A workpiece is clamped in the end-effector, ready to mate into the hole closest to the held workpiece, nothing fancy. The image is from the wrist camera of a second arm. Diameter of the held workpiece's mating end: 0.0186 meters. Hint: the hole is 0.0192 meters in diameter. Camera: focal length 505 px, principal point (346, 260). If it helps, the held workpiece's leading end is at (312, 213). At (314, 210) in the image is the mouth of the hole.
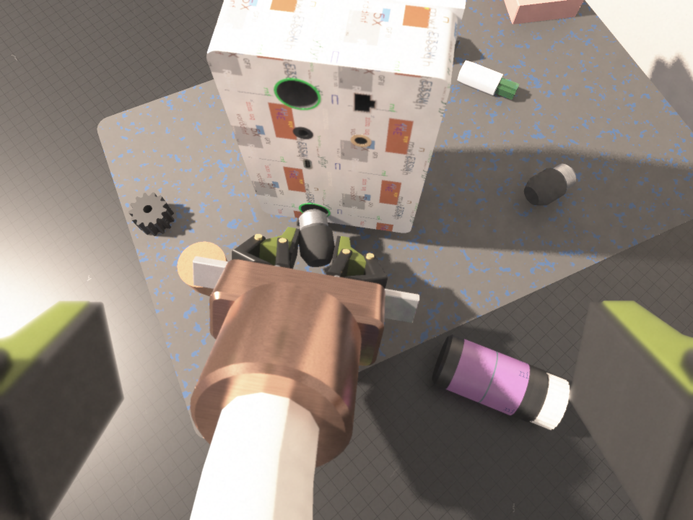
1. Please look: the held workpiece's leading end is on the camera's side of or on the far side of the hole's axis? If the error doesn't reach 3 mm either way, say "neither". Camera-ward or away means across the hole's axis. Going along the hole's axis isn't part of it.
neither
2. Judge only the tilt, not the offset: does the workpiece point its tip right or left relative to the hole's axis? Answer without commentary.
left
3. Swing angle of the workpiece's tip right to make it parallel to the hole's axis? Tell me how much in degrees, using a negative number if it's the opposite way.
17.7
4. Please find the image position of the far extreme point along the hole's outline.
(313, 216)
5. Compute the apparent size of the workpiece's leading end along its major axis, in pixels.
19
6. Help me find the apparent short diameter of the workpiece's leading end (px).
8
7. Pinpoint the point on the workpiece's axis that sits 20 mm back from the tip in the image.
(316, 240)
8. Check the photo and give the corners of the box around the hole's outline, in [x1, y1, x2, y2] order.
[300, 203, 328, 217]
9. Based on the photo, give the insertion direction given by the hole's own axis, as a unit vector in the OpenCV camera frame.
[0.16, -0.93, 0.35]
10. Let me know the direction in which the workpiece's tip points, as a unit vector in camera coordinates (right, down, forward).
[-0.15, -0.93, 0.33]
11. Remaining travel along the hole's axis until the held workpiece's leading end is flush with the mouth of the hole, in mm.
2 mm
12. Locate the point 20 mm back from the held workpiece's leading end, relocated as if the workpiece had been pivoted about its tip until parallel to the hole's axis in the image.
(306, 240)
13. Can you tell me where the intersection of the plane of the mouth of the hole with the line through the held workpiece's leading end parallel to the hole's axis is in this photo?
(312, 210)
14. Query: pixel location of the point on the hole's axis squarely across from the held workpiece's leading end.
(313, 213)
